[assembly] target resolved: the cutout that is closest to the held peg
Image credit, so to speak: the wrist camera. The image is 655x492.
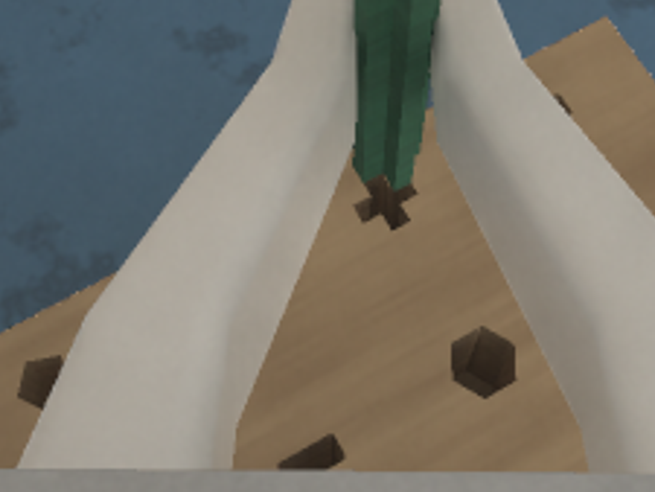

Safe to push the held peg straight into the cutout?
Yes. It's lined up and straight, so slide it straight in.
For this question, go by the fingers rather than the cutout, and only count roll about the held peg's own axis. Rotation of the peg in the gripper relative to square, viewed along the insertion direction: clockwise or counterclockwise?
Counterclockwise
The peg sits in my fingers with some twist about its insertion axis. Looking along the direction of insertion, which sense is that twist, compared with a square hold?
Counterclockwise
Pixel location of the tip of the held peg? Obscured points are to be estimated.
(386, 160)
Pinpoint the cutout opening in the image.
(385, 199)
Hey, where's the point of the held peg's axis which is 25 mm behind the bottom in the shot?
(390, 102)
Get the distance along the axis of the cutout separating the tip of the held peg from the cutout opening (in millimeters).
21.0
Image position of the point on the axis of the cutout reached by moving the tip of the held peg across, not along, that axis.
(387, 160)
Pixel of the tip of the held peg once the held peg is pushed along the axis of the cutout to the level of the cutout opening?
(384, 199)
